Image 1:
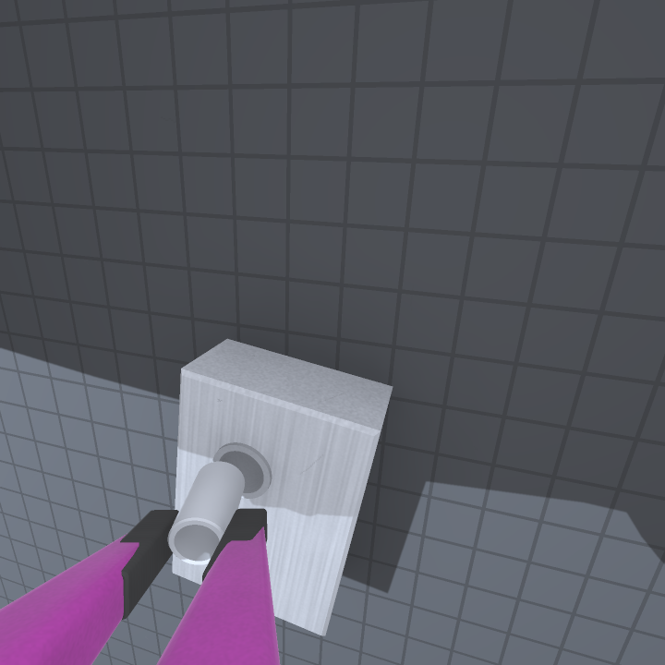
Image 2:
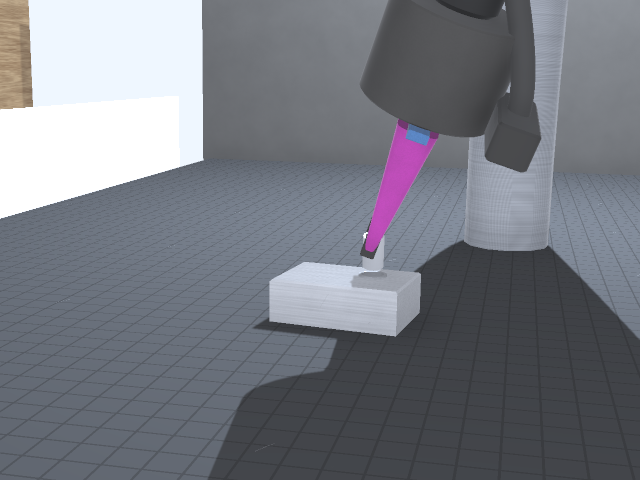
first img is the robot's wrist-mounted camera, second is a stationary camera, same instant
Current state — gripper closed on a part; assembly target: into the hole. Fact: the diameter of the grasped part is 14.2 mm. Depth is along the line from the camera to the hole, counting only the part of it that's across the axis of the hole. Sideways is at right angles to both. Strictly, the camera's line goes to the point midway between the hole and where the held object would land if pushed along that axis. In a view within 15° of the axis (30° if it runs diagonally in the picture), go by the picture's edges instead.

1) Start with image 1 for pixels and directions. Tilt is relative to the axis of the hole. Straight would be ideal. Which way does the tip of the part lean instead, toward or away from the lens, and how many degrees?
Away from the lens, 10.8°
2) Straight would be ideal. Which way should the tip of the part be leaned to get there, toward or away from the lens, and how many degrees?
Toward the lens, 10.8°
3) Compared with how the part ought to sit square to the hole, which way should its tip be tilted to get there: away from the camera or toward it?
Toward it
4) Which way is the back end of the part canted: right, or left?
It's canted right.
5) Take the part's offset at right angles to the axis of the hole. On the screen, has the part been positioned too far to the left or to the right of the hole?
It has been positioned too far to the left.
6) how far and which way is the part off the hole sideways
3.0 mm left
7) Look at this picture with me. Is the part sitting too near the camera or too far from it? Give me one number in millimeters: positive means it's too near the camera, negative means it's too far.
-2.7 mm
